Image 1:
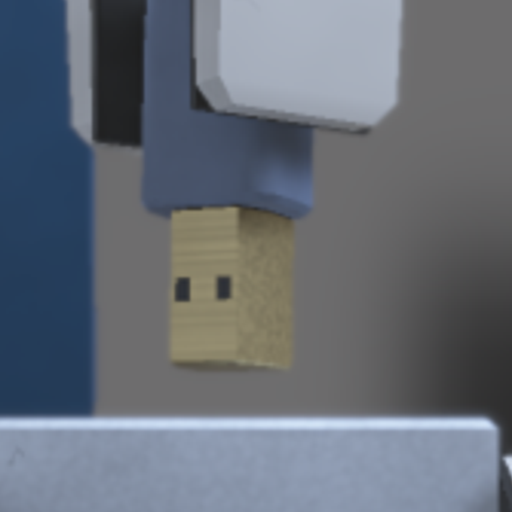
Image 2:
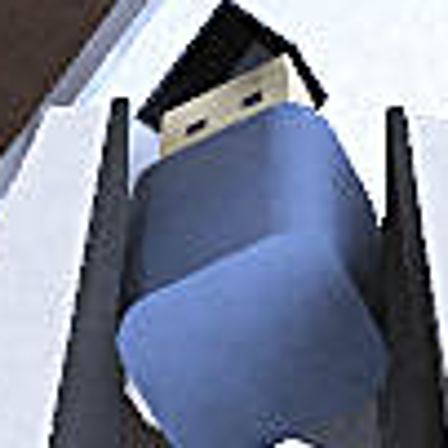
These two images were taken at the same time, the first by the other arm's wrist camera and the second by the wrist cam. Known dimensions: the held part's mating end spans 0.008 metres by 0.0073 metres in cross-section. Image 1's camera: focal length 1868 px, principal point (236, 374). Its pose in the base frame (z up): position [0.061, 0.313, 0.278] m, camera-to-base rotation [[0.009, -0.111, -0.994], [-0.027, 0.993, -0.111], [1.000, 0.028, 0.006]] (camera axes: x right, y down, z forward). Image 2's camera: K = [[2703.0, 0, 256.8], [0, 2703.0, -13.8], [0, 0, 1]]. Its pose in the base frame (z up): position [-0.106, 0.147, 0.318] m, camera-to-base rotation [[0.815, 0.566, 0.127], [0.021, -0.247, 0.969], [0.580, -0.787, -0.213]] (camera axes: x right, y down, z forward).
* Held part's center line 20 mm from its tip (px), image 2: (253, 264)

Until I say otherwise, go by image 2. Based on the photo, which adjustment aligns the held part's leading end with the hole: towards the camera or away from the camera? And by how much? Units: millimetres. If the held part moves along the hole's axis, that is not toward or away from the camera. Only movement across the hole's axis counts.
1 mm towards

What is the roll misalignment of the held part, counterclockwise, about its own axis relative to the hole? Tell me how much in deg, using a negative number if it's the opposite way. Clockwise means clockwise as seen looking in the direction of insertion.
-26.8

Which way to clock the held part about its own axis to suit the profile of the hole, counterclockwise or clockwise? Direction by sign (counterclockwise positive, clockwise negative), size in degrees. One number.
26.8

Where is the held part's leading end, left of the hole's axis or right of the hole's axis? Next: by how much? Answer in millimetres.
1 mm right
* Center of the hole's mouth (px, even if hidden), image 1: (223, 431)
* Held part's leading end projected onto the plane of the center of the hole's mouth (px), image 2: (257, 109)

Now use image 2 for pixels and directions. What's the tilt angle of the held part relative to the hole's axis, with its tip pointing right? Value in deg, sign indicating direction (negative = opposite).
-2.1
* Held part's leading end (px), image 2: (254, 135)
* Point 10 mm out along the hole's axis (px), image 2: (230, 152)
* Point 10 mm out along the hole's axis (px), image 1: (223, 304)
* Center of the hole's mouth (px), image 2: (238, 97)
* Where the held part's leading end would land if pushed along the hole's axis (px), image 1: (224, 430)
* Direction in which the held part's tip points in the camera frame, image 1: [-0.02, 1.00, -0.08]
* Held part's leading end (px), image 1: (224, 367)
